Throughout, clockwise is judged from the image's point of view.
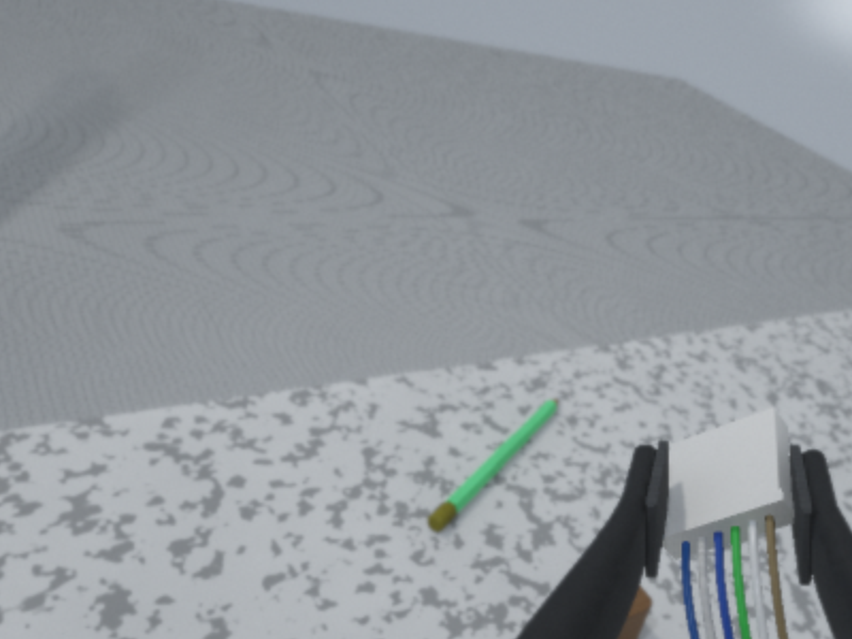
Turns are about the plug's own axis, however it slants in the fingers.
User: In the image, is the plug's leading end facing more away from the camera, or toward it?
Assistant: away
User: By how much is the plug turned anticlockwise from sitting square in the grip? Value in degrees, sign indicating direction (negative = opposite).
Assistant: 30
